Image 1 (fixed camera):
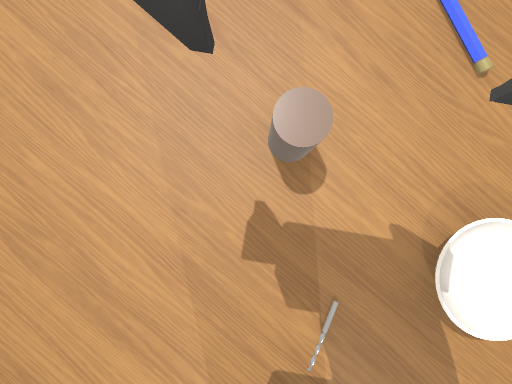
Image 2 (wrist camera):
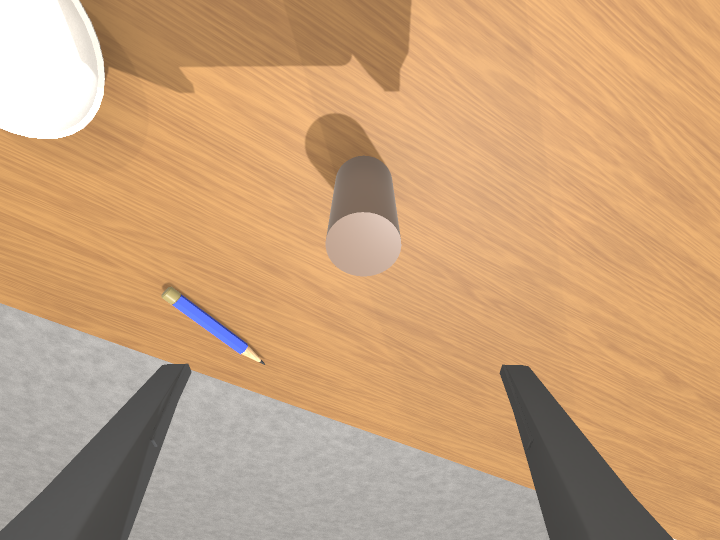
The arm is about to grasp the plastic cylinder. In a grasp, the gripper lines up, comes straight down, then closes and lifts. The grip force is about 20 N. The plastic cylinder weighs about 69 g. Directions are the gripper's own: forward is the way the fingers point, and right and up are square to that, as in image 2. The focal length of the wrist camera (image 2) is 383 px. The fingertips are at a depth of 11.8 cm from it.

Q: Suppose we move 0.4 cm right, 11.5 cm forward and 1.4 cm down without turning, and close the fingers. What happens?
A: It's held firmly, and lifts cleanly.

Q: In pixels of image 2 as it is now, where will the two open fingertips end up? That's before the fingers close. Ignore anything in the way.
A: [277, 224] and [445, 224]
